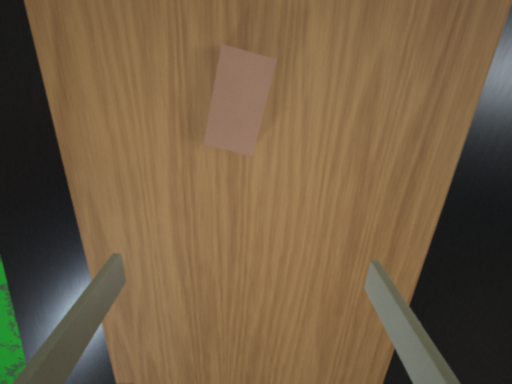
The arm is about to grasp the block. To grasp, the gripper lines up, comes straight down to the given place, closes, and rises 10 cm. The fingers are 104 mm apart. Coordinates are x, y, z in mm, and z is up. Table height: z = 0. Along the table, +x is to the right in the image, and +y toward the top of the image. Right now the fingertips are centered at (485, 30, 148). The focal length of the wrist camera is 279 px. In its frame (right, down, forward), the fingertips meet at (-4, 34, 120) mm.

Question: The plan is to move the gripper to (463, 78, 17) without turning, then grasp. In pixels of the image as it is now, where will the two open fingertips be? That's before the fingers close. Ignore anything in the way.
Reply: (156, 111) and (287, 116)

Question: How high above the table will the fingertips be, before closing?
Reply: 17 mm

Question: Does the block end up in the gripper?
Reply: Yes

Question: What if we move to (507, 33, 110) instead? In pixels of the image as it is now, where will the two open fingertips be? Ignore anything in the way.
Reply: (192, 218) and (380, 223)

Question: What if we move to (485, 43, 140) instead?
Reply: (128, 230) and (363, 237)

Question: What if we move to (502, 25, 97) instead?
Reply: (191, 219) and (362, 225)

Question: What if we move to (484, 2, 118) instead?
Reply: (155, 273) and (337, 277)
